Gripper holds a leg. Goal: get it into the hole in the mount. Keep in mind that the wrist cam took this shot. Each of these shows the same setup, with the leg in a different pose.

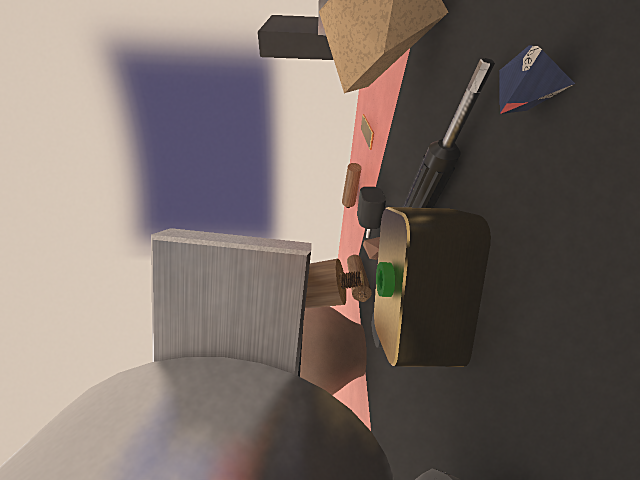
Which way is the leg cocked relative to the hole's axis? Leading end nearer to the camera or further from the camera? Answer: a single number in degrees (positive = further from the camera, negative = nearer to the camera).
-17

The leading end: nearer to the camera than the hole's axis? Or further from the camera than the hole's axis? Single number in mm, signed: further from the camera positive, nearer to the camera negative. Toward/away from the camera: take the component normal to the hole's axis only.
+3

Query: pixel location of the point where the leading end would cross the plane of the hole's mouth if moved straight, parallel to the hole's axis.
[378, 278]

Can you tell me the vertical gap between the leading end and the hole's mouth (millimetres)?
7 mm

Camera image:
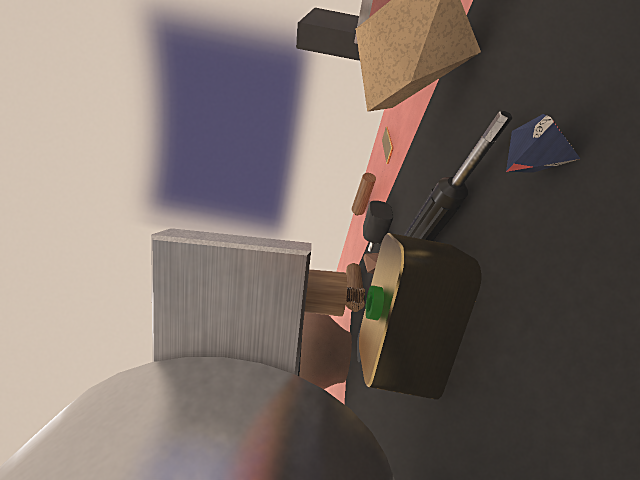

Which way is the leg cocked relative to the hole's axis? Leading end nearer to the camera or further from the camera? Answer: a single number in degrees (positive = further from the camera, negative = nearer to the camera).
+1

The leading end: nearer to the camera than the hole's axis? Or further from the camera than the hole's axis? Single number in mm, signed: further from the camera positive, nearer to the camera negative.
+9

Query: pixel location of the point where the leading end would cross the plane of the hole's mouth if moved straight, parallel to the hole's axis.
[366, 296]

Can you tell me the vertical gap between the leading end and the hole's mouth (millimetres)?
1 mm

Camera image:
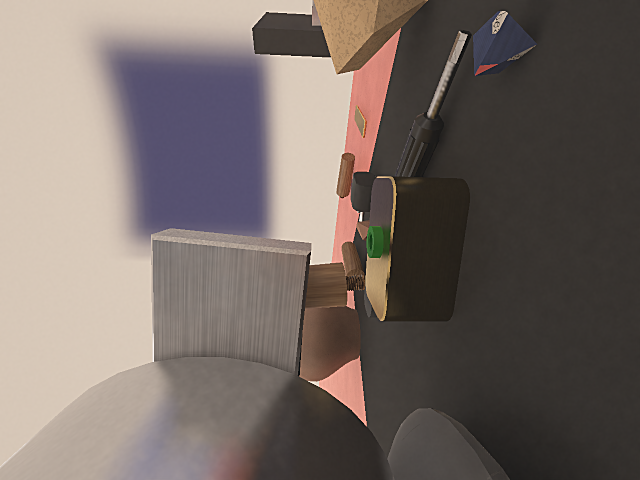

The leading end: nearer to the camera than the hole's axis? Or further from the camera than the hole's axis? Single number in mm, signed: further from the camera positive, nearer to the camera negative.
+7

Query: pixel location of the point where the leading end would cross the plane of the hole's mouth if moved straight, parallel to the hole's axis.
[367, 282]

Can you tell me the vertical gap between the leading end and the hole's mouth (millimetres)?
2 mm

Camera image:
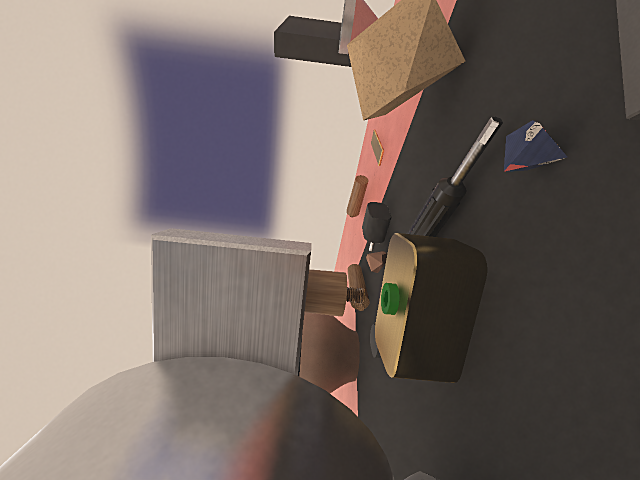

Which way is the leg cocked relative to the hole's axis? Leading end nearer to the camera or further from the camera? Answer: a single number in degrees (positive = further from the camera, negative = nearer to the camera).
0

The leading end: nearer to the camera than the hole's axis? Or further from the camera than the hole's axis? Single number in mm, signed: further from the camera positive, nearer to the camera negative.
0

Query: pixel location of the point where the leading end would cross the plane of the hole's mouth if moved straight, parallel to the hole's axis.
[385, 298]

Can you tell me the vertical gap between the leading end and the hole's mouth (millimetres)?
11 mm

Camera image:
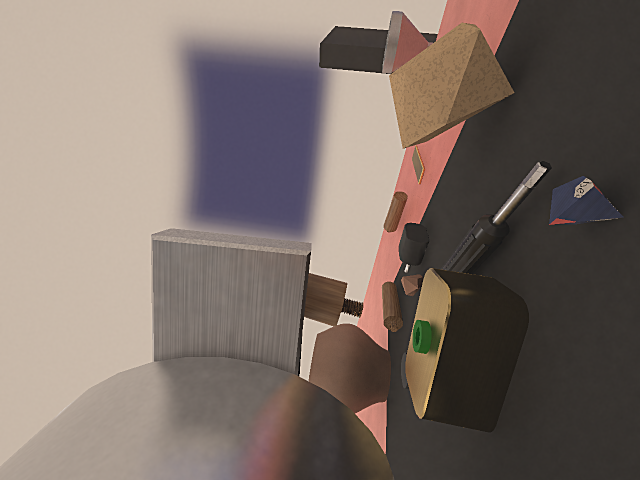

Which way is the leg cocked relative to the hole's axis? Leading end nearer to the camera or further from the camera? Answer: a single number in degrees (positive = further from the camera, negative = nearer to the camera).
+2

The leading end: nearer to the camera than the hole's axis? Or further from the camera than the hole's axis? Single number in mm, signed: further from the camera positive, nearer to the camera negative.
-8

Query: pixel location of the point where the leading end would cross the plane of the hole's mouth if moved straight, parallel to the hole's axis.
[423, 321]

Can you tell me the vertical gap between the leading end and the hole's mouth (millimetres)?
30 mm
